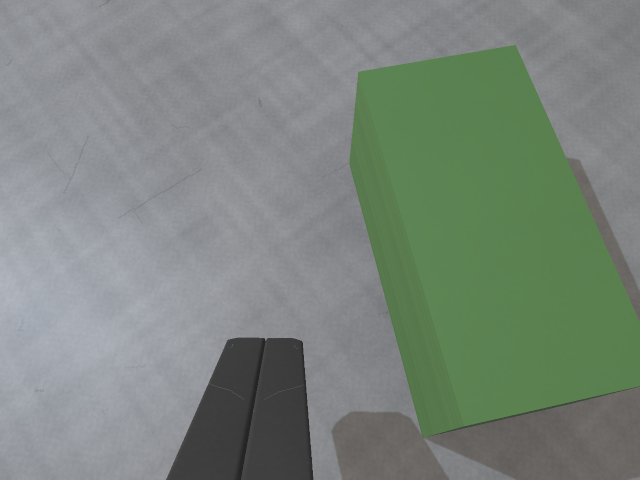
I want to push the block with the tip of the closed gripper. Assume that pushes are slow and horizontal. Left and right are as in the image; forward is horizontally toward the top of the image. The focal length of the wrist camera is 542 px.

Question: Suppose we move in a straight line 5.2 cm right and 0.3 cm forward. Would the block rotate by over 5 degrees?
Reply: Yes

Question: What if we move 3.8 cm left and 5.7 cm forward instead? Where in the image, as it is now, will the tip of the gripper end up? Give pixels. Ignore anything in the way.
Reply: (108, 97)
